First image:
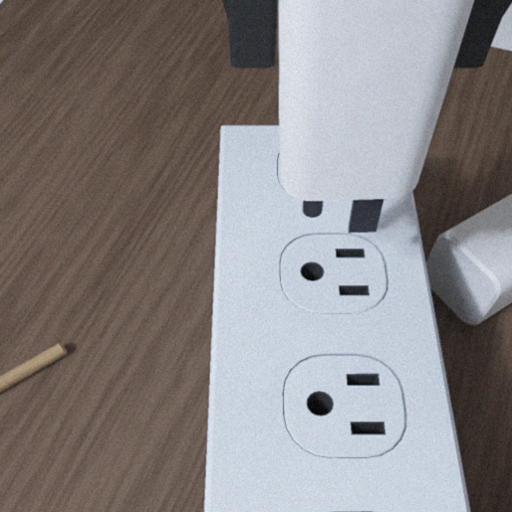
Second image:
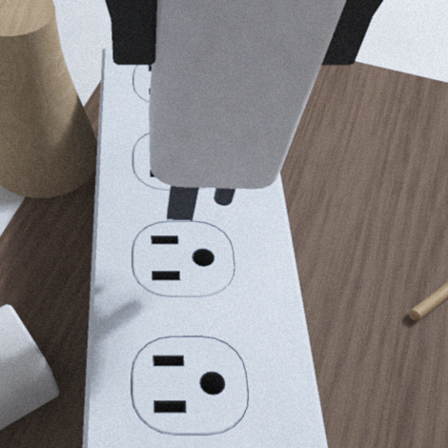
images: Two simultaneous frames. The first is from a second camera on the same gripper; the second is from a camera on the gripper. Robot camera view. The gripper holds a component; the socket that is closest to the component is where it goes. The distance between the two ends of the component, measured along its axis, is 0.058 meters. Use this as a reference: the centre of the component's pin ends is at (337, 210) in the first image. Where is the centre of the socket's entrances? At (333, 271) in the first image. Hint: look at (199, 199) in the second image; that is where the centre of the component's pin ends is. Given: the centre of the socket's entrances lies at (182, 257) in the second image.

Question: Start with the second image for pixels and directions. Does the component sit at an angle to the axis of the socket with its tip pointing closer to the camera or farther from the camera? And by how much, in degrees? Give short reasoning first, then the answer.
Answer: If it were straight, the component would be seen about 44° from end-on
It's seen about 45° from end-on
Its top leans 45 - 44 = 1° farther from the camera, so its tip points closer to the camera
So: closer, 1°

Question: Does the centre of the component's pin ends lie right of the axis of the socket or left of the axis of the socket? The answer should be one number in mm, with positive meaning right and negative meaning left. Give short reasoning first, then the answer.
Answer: Tip at (199, 199), socket at (182, 257)
Gap along the axis ≈ 23.2 mm
Pushed straight in, it lands at (190, 257)
Its miss has a component of 7.3 px right
Scale that way ≈ 3.46 px/mm
Offset = 7.3 / 3.46 = 2.1 mm
So: +2.1

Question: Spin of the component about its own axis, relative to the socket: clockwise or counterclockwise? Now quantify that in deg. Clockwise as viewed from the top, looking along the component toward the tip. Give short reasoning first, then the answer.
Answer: Across its tip, its midline runs from (165, 198) to (231, 200)
Matched to the socket, that would run from (165, 198) to (231, 200)
So it's rolled about 0°
So: 0°
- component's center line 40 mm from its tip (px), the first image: (360, 36)
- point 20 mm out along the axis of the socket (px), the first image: (344, 220)
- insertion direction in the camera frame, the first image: [0.00, 0.44, 0.90]
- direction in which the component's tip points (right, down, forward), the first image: [0.04, 0.43, 0.90]
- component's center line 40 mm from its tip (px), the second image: (234, 31)
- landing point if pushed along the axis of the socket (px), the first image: (325, 271)

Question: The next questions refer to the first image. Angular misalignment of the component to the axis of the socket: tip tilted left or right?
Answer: right
